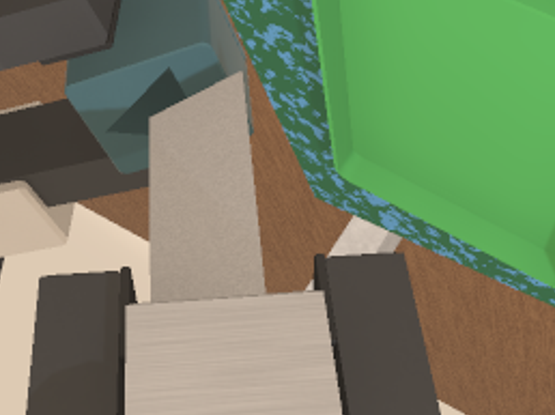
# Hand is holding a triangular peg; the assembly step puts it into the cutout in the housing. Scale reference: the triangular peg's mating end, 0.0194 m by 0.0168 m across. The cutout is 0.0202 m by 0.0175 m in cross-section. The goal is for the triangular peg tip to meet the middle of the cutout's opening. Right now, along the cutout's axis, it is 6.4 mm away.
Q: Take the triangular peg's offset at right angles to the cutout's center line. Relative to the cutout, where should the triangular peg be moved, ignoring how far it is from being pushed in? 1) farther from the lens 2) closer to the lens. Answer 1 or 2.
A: 1

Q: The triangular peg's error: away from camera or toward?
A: Toward the camera.

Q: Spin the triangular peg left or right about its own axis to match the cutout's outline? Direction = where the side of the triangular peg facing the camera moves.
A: Left

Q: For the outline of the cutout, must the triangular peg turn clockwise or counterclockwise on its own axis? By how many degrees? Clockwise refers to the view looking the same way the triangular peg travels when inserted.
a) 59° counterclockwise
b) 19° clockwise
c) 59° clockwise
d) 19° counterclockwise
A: d

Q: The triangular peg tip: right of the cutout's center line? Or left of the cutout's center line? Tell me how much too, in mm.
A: 9.1 mm right

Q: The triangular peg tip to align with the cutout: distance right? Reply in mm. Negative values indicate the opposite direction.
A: -9.1

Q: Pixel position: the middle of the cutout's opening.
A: (162, 114)

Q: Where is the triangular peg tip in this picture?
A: (212, 113)

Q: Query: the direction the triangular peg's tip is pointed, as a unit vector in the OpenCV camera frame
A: [-0.08, -0.76, 0.65]

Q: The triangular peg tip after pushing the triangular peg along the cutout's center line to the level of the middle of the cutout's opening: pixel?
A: (210, 89)

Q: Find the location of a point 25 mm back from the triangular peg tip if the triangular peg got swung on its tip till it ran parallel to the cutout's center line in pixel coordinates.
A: (219, 221)

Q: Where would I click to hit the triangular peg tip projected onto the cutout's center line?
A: (162, 138)
